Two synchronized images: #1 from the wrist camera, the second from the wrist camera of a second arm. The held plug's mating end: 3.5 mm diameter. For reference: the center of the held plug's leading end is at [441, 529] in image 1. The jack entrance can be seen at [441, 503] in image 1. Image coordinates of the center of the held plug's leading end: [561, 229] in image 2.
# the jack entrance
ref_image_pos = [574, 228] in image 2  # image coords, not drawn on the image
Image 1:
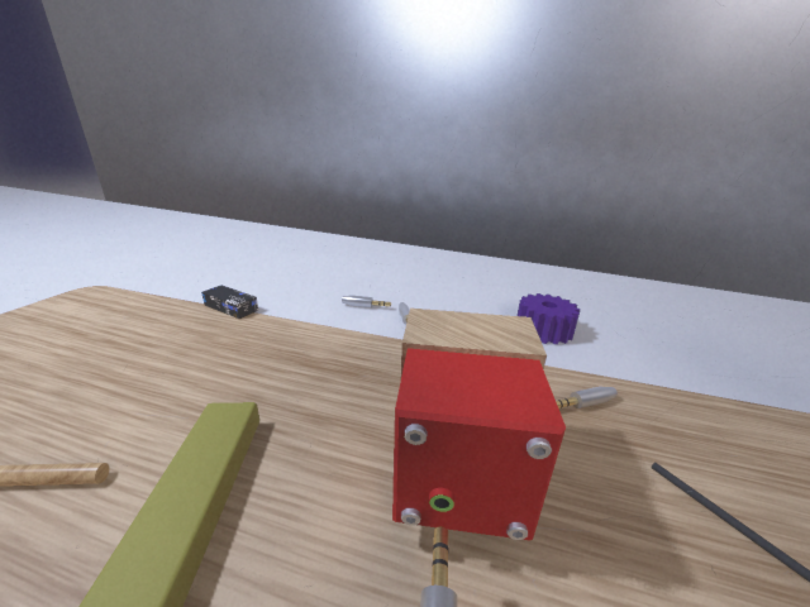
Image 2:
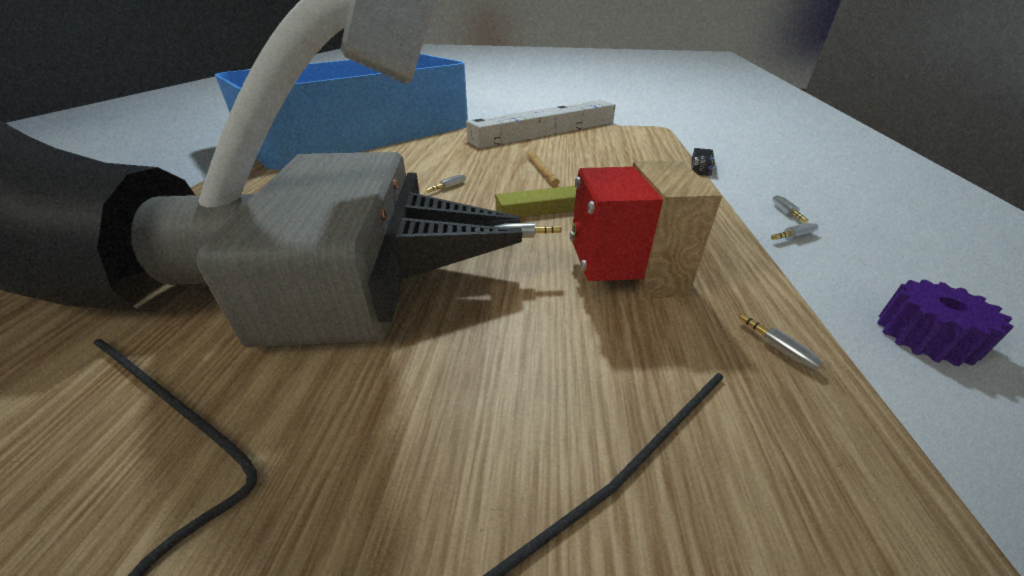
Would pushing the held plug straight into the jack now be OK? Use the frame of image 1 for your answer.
Yes. It's lined up and straight, so guide it straight in.
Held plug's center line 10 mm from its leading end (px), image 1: [439, 574]
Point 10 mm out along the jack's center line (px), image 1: [440, 542]
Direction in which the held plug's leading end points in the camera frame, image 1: [0.12, -0.42, 0.90]
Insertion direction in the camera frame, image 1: [0.12, -0.42, 0.90]
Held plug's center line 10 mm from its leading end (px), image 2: [541, 230]
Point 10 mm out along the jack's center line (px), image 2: [555, 229]
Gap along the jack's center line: 0.7 cm
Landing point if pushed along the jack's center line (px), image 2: [574, 228]
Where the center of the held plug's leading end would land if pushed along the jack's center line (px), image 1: [442, 503]

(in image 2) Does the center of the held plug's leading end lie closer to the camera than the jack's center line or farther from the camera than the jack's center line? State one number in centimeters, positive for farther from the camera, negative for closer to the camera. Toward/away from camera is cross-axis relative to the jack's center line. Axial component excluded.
0.0
